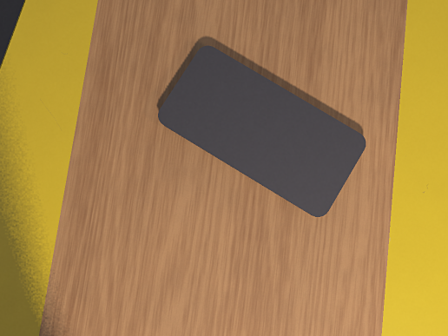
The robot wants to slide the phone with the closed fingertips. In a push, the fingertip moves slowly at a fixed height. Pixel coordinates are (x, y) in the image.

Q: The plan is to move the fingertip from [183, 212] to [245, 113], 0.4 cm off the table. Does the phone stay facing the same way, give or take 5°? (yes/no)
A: no

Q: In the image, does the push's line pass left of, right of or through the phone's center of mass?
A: Left of it

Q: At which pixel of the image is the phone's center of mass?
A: [262, 130]
